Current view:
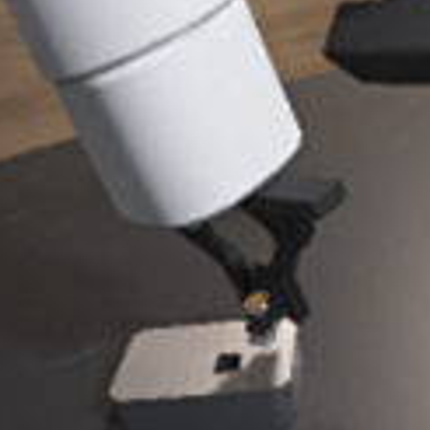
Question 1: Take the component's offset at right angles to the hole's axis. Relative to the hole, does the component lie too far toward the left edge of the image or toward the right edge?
It lies too far toward the right edge.

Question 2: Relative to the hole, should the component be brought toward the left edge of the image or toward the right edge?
It should be brought toward the left edge.

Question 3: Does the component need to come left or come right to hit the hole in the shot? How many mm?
Left, 12.3 mm

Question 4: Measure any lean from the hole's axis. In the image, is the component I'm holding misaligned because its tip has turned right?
No
